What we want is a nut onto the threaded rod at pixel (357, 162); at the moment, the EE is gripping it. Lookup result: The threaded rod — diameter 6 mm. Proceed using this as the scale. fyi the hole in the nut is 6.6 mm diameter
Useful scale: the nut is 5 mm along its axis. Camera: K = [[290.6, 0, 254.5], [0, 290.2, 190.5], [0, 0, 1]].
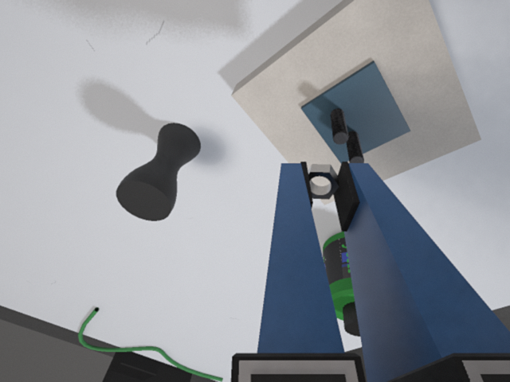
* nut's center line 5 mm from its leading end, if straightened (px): (321, 187)
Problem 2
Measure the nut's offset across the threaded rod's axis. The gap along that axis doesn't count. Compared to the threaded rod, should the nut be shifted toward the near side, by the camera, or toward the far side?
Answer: Toward the far side, 18 mm.
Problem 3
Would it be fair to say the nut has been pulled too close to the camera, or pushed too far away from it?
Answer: pulled
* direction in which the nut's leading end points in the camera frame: [0.27, -0.55, 0.79]
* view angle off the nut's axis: 31°
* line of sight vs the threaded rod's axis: 37°
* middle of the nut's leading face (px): (321, 177)
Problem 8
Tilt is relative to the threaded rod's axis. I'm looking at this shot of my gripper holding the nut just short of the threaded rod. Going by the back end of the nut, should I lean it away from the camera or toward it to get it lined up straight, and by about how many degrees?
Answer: Away from the camera, 10°
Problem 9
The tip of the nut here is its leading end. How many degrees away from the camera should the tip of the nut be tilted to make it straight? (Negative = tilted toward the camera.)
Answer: -10°
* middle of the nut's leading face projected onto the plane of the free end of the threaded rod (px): (318, 129)
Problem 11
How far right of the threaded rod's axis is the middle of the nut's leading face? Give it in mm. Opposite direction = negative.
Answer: -13
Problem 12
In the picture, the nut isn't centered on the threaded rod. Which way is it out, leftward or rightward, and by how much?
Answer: Leftward, 13 mm
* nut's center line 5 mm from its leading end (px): (319, 185)
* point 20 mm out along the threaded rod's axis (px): (363, 194)
